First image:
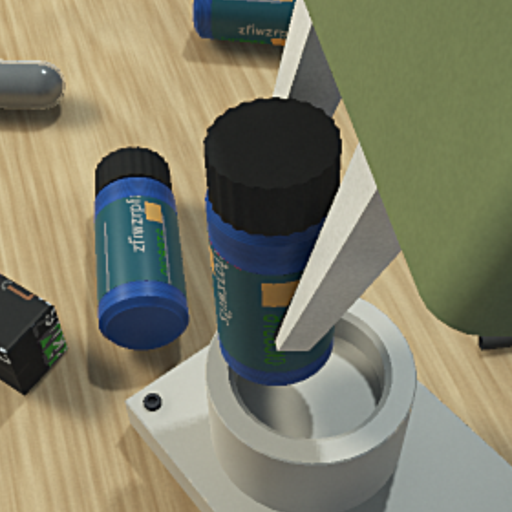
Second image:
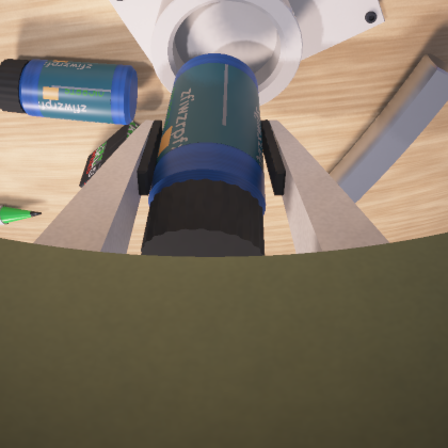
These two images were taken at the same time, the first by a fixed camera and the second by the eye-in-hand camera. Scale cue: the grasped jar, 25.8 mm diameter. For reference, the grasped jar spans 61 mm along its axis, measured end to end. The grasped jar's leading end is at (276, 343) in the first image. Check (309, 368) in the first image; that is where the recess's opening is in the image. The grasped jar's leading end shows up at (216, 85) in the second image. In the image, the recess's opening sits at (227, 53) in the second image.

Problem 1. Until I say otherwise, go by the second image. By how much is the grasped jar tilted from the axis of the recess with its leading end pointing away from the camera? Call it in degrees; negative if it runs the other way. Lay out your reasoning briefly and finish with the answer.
If it were straight, the grasped jar would be seen about 35° from end-on
It's seen about 35° from end-on
Its rear end leans 35 - 35 = 0°
So: 0

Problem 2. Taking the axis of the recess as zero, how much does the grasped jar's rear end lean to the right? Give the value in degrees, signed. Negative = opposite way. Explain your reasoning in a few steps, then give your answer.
Leading end at (216, 85)
50 mm back along its center line: (205, 218)
If it were straight, that would be at (218, 218)
The difference has a component of 12.5 px to the left
At about 4.69 px/mm, that's 12.5 / 4.69 = 2.7 mm
Its rear end leans asin(2.7 / 50) = 3° that way, so its leading end points to the right
So: -3

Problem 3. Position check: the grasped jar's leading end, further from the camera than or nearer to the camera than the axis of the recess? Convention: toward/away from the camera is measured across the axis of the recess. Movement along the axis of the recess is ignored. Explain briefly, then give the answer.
The second image: leading end at (216, 85), recess at (227, 53)
The first image: leading end at (276, 343), recess at (309, 368)
Let g be the gap along the axis, d the offset away from the second image's camera, and s the offset to the right in the second image
s ≈ -3.9 mm
In the second image it looks 9.6 mm out along the axis: 0.51 g + 0.86 d + 0.03 s = 9.6
In the first image it looks 5.0 mm out along the axis: 0.53 g - 0.28 d - 0.8 s = 5.0
Solving: g = 7.2 mm, d = 7.0 mm
So: further

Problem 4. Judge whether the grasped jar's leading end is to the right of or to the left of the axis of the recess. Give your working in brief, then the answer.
Leading end at (216, 85), recess at (227, 53)
Gap along the axis ≈ 7.3 mm
Pushed straight in, it lands at (215, 72)
Its miss has a component of 12.1 px to the left
Scale that way ≈ 3.12 px/mm
Offset = 12.1 / 3.12 = 3.9 mm
So: left

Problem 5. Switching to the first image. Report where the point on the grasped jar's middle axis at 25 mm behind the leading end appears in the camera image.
(274, 272)

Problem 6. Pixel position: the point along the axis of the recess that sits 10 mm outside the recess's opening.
(310, 344)

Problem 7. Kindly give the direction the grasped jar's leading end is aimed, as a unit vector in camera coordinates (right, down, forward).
[0.11, 0.65, 0.75]

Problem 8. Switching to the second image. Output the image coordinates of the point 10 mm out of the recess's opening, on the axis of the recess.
(228, 70)

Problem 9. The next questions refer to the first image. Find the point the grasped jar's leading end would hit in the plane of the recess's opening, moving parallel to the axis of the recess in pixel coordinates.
(275, 360)

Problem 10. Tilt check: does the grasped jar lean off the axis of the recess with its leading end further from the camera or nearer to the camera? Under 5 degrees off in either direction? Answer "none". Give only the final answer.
none

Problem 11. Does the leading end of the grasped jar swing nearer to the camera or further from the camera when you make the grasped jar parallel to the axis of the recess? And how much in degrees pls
further, 3 degrees
